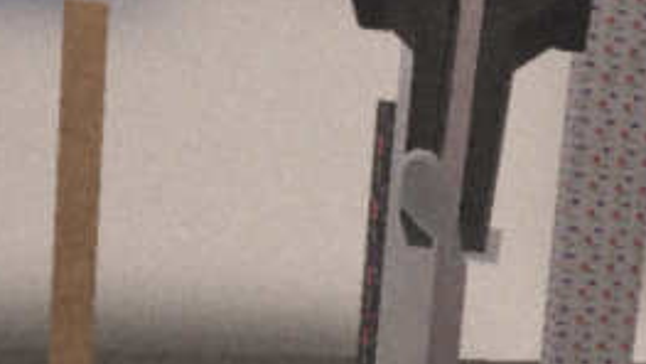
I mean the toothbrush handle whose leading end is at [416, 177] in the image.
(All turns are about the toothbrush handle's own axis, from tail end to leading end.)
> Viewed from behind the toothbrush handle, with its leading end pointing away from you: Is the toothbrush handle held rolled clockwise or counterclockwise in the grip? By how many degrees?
counterclockwise, 4°

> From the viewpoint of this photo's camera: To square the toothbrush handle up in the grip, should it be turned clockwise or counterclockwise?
counterclockwise
